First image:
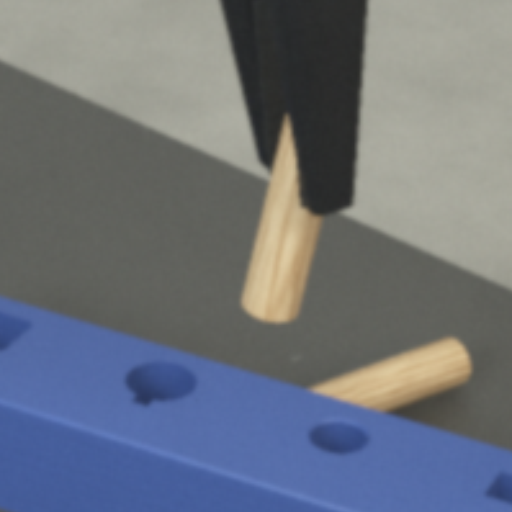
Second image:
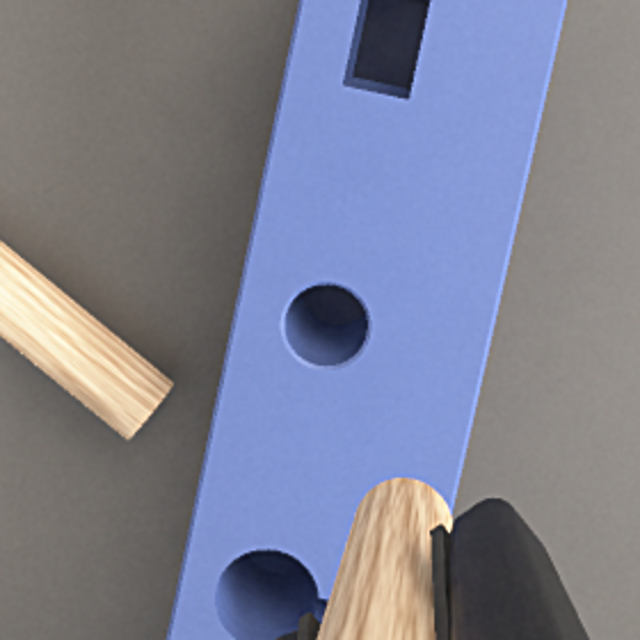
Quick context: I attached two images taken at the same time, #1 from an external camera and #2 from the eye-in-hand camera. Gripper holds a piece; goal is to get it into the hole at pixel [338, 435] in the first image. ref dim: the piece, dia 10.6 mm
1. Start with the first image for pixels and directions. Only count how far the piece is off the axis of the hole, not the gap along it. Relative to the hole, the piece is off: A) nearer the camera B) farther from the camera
A
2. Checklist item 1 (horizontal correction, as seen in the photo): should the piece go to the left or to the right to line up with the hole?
Right
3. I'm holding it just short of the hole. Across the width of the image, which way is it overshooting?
To the left.
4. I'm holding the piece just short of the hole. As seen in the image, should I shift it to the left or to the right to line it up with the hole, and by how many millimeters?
To the right, 14.5 mm
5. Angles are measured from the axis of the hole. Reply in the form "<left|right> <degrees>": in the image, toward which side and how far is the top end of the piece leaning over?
right 9
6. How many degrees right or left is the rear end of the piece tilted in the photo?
9° right.
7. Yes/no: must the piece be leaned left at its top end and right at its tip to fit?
yes
